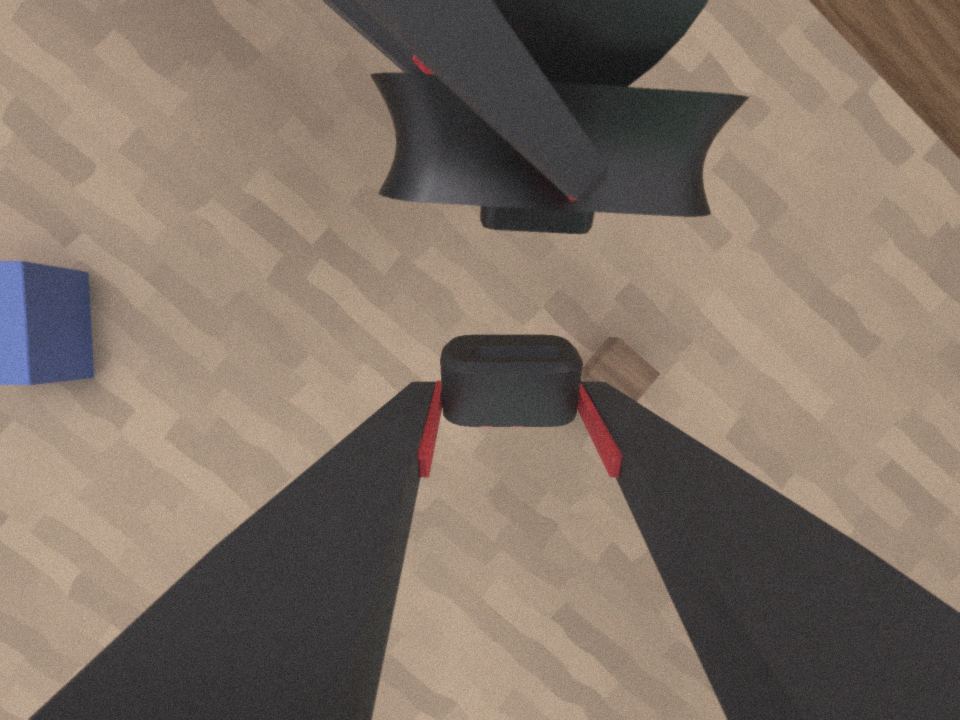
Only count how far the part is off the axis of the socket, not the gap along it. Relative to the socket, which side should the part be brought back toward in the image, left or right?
Left

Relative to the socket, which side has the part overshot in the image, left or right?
Right

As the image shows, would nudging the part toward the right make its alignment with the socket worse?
Yes

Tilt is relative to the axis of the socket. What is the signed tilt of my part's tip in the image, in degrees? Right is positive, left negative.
-4°

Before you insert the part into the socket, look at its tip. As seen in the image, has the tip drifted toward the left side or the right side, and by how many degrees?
The left side, 4 degrees

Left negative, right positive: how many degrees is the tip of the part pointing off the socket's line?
-4°

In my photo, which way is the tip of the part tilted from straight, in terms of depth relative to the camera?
Away from the camera

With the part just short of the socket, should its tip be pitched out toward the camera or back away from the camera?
Out toward the camera

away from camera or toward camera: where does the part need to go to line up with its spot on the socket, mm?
away from camera, 6.1 mm

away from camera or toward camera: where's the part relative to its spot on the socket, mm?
toward camera, 6.1 mm
